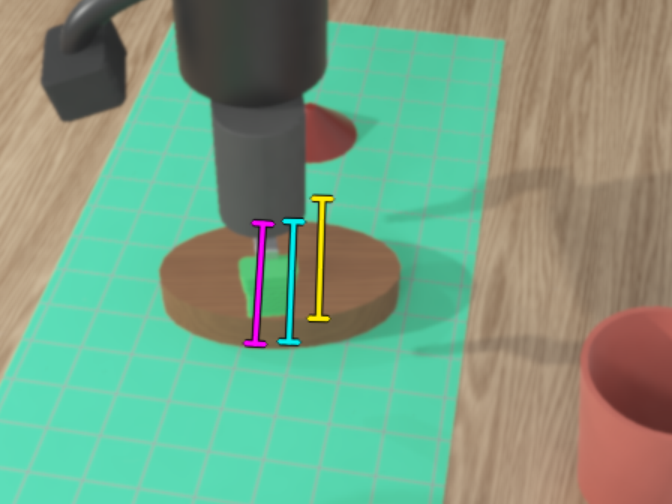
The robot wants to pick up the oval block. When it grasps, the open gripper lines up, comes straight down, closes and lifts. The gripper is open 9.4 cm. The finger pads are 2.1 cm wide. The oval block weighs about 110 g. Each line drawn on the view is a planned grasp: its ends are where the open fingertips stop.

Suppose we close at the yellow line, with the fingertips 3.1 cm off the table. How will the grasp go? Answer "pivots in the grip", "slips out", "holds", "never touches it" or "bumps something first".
never touches it
